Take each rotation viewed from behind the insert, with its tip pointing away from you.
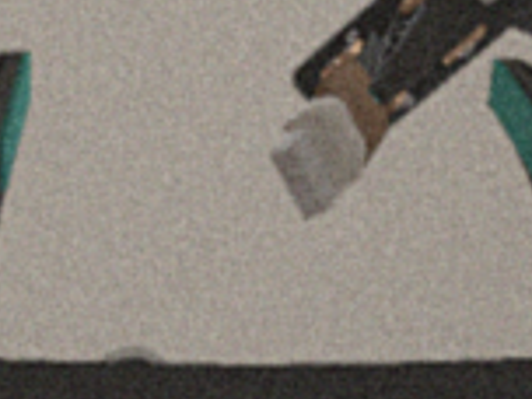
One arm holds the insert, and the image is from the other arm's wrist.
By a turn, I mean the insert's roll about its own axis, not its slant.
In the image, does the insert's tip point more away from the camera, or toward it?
toward
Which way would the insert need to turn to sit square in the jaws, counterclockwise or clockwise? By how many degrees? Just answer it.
clockwise, 14°
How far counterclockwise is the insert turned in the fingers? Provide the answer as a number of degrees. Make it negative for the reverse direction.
14
